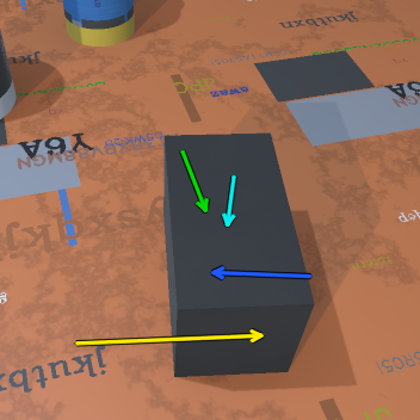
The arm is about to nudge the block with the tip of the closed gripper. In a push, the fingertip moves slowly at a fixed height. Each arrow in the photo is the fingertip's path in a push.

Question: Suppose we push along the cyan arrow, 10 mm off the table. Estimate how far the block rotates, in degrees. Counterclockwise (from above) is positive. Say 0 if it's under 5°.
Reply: 0
